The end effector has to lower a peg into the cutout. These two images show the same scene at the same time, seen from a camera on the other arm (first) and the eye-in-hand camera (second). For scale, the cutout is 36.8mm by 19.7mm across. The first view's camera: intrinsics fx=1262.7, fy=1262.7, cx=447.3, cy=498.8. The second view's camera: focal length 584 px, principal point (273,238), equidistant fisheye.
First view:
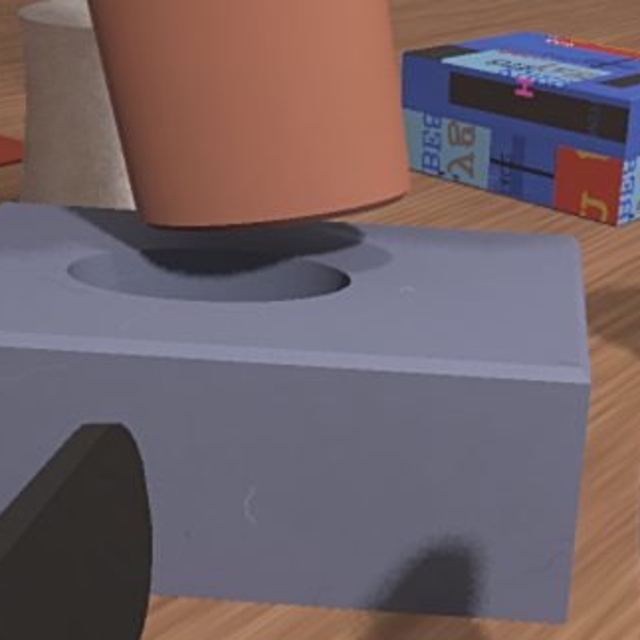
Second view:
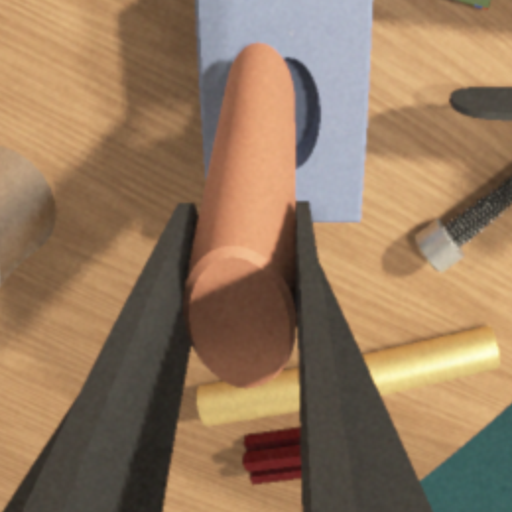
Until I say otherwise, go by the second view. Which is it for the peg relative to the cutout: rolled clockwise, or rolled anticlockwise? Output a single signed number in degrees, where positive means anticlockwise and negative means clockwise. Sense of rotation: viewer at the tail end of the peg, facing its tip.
+1
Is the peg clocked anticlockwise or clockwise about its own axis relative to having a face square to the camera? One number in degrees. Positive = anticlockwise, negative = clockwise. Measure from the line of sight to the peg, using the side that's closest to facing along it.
+7
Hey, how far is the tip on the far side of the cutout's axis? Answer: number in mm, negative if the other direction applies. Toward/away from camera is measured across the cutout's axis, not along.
-7
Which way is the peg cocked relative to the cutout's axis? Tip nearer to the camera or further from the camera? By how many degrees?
nearer, 9 degrees
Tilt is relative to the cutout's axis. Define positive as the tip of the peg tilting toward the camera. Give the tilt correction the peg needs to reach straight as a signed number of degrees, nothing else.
-9
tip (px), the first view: (275,209)
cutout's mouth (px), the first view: (209,274)
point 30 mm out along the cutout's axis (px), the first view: (196,29)
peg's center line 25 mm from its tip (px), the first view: (238,8)
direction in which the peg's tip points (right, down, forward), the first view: [0.11, 0.87, 0.47]
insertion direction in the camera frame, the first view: [-0.04, 0.87, 0.49]
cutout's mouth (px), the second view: (288,116)
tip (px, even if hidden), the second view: (260,100)
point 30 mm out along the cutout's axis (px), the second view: (288,155)
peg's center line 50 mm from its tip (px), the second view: (250,204)
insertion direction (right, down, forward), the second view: [0.02, -0.52, 0.85]
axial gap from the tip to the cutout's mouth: 7 mm
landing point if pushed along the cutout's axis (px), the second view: (261,93)
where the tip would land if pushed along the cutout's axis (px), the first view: (276,257)
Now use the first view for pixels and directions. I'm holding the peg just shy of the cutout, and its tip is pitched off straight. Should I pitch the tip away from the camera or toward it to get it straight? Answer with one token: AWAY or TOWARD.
AWAY
